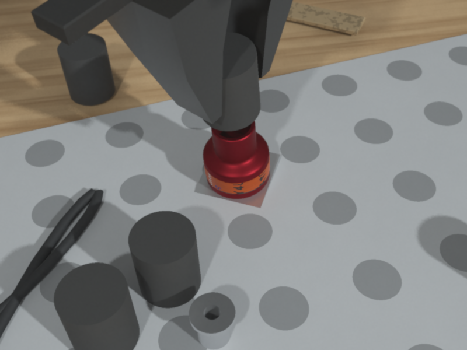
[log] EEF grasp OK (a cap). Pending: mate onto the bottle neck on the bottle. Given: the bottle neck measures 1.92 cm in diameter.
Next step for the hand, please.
It's lined up and straight, so slide it straight on.

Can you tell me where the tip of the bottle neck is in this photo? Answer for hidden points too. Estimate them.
[232, 124]

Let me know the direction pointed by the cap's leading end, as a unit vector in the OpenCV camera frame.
[0.09, 0.57, 0.81]

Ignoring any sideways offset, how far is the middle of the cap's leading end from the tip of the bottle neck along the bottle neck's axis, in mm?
9.7 mm

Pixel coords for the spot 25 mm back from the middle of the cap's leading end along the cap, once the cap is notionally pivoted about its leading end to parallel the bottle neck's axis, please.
[225, 63]

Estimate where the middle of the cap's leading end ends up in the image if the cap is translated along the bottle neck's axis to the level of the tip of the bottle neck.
[232, 123]
